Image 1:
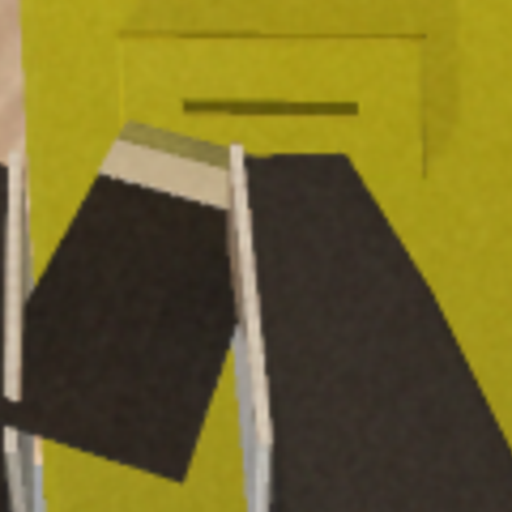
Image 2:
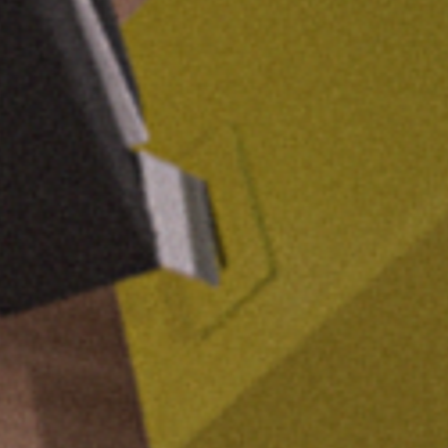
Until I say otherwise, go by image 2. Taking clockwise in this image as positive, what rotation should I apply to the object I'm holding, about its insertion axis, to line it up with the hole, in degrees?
-12°
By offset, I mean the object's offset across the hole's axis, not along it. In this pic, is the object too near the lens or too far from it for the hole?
Too near
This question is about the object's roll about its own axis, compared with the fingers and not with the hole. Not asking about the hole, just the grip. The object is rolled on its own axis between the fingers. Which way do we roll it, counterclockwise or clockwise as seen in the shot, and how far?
Counterclockwise, 12°
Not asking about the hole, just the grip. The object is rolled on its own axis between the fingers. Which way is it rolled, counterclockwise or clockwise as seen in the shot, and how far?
Clockwise, 12°
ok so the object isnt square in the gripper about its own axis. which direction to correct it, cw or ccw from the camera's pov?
ccw
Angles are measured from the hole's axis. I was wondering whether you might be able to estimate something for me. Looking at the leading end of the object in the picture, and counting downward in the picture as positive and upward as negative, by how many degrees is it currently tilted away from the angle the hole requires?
-4°
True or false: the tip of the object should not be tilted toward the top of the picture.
True
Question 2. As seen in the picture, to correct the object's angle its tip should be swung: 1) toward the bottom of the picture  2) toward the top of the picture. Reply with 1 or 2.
1
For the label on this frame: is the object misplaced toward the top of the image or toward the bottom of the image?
Bottom
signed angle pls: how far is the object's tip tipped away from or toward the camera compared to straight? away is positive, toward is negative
+7°
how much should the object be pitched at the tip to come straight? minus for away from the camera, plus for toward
+7°
